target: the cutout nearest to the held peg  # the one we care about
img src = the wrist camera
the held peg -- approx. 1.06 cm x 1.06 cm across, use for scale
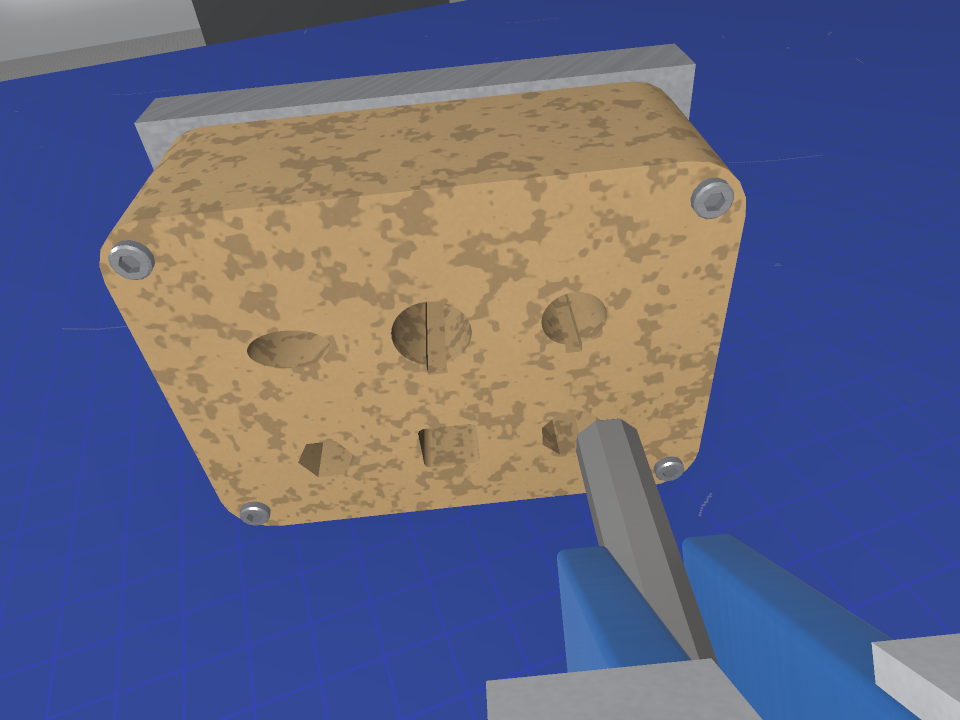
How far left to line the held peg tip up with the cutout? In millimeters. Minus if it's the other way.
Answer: 5.5
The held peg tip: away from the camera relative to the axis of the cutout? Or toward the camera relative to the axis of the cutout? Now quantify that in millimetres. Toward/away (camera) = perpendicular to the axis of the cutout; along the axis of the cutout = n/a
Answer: 1.8 mm away
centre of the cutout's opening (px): (572, 433)
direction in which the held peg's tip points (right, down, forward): [-0.07, -0.64, 0.76]
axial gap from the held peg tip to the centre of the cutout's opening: 1.2 mm
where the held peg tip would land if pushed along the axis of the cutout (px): (603, 432)
